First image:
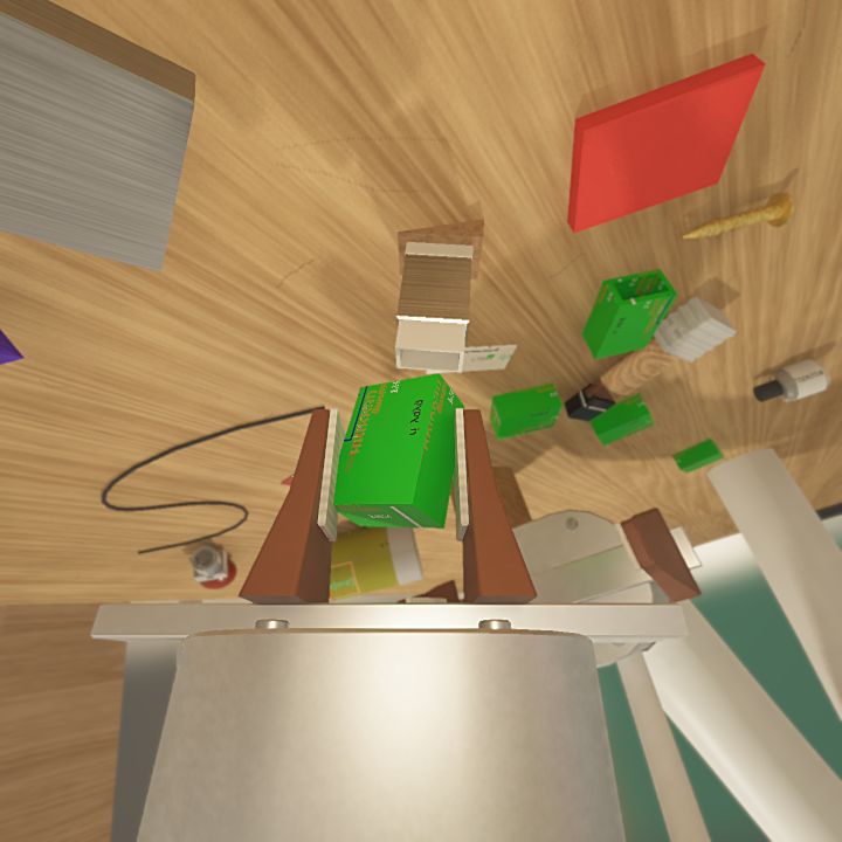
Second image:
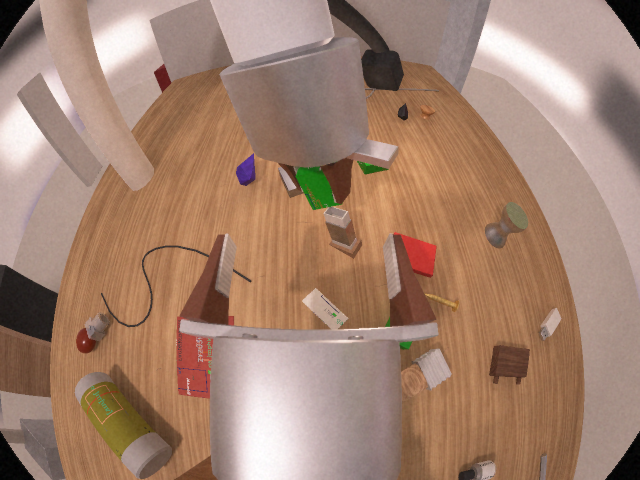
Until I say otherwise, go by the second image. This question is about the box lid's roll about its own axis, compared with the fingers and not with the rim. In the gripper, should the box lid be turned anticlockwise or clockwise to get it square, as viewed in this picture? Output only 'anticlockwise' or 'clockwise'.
clockwise
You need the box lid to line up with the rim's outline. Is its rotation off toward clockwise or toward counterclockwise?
It's off toward counterclockwise.
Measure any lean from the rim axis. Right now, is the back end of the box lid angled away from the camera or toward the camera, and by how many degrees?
Away from the camera, 4 degrees
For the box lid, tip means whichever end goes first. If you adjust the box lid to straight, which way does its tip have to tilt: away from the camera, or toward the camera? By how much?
Away from the camera, 4 degrees
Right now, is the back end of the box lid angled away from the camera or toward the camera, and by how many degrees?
Away from the camera, 4 degrees
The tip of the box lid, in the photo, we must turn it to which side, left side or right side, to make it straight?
left
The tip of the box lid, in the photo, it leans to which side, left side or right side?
right
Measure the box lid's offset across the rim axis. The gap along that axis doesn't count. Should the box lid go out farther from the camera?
No
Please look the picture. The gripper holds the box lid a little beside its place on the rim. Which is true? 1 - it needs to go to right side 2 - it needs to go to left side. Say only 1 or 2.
1
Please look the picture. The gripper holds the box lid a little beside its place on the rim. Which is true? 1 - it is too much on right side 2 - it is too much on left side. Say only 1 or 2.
2
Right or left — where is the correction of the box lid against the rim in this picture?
Right
